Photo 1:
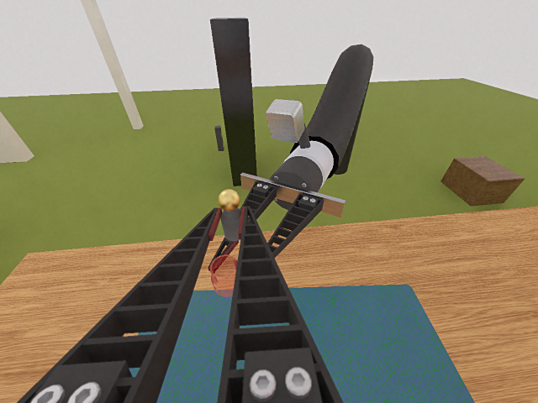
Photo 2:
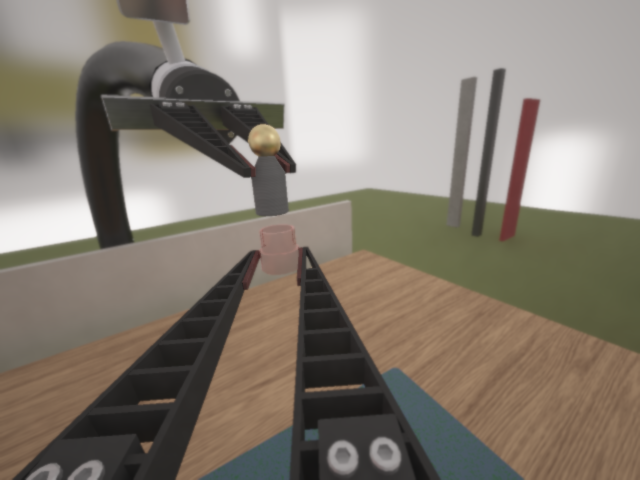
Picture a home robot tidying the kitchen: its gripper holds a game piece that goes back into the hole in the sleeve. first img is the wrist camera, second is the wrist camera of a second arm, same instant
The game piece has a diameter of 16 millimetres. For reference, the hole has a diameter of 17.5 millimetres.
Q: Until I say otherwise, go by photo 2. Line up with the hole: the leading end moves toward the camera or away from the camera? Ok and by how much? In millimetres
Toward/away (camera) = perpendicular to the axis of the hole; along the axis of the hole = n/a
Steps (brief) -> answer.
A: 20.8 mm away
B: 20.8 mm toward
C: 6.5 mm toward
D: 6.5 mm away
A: Photo 2: leading end at (272, 212), hole at (277, 228)
Photo 1: leading end at (235, 233), hole at (223, 266)
Let g be the gap along the axis, d the offset away from photo 2's camera, and s the offset to the right in photo 2
s ≈ -1.3 mm
In photo 2 it looks 7.9 mm out along the axis: 0.97 g + 0.25 d = 7.9
In photo 1 it looks 20.3 mm out along the axis: 0.57 g - 0.64 d + 0.52 s = 20.3
Solving: g = 13.5 mm, d = -20.8 mm
=> A
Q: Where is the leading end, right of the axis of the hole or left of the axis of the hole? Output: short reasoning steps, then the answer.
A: Leading end at (272, 212), hole at (277, 228)
Gap along the axis ≈ 13.5 mm
Pushed straight in, it lands at (275, 239)
Its miss has a component of 2.5 px left
Scale that way ≈ 1.88 px/mm
Offset = 2.5 / 1.88 = 1.3 mm
=> Left
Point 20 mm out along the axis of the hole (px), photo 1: (219, 249)
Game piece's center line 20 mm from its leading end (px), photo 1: (231, 214)
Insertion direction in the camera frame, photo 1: [0.02, 0.75, 0.66]
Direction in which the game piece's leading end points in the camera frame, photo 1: [0.02, 0.76, 0.65]
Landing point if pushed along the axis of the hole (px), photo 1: (237, 244)
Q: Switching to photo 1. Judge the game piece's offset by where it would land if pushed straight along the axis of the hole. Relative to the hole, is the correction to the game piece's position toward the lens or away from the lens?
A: Toward the lens
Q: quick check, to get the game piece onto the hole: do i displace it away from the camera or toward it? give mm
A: toward the camera, 16.3 mm
